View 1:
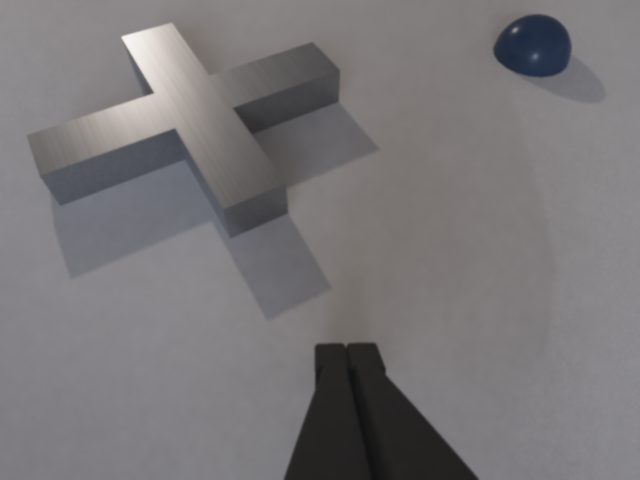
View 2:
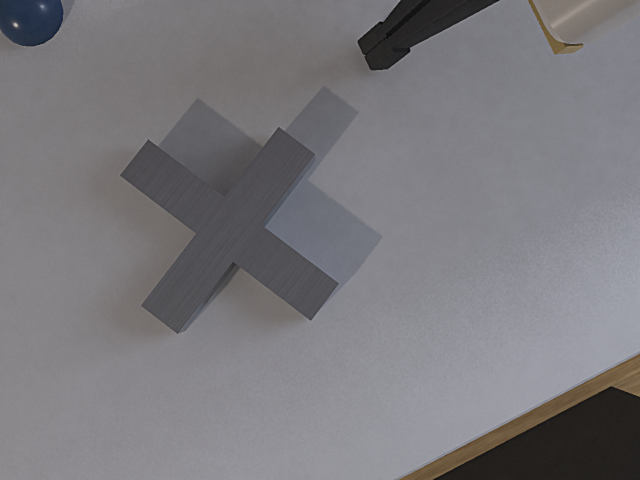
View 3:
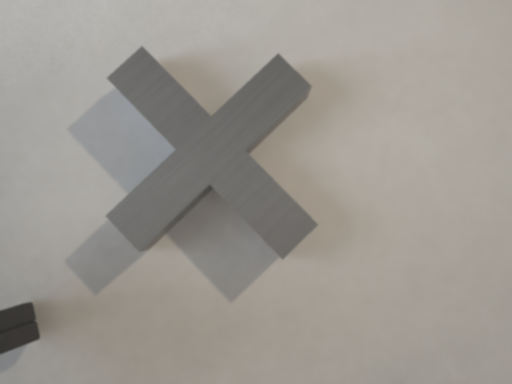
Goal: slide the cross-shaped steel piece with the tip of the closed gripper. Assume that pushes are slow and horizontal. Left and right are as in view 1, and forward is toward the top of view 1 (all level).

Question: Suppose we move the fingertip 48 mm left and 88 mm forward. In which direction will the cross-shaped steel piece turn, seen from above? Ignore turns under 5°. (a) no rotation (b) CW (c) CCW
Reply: a

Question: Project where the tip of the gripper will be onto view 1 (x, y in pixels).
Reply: (223, 164)

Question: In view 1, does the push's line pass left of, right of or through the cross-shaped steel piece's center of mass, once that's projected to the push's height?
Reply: Through it
